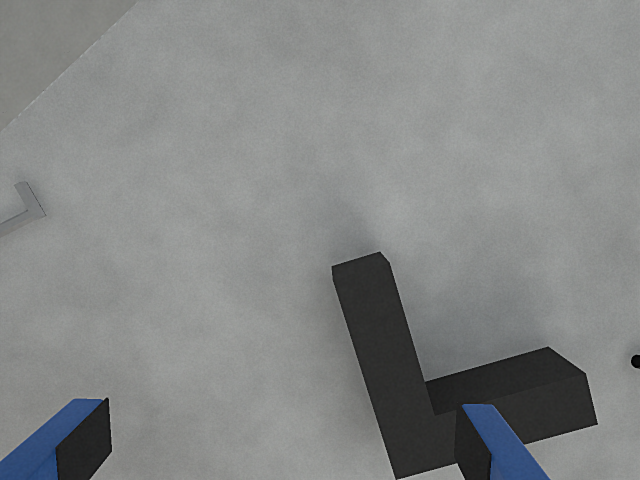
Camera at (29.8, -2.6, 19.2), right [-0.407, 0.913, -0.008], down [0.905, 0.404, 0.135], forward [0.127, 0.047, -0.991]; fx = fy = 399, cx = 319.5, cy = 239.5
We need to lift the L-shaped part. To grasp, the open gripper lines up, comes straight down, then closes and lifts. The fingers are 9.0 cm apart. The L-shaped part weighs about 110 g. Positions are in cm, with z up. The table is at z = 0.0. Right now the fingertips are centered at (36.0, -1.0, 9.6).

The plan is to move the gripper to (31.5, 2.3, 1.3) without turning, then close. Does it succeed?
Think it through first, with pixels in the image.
Open fingertips: (307, 262) and (505, 264)
Their height above the table: 1.3 cm
Way in: clear.
The fingers overlap it by 1.6 cm from their tips.
Width at the pads: 2.5 cm
Once gripped, the pads press on it head-on.
Weight: about 110 g
Center of mass: (434, 378), 6.3 cm horizontally from the middle of where it's gripped
The pads can hold that.
Answer: Yes.

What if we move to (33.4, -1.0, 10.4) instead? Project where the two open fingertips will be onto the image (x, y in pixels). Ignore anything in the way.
(129, 353) and (516, 358)

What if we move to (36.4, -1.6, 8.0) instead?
(115, 399) and (414, 403)
